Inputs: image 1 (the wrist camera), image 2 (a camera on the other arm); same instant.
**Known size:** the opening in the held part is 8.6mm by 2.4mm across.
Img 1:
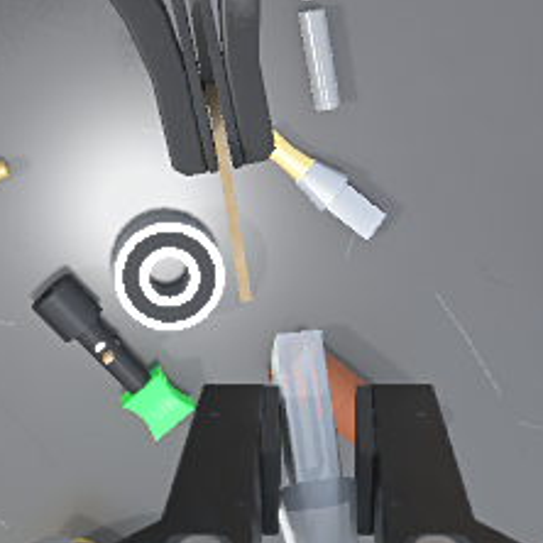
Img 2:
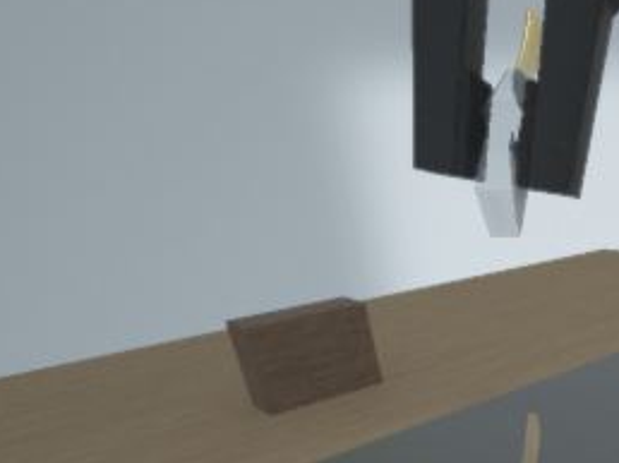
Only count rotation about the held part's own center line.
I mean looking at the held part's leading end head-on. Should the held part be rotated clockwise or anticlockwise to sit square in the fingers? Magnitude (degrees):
5.0 deg clockwise

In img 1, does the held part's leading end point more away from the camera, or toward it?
away
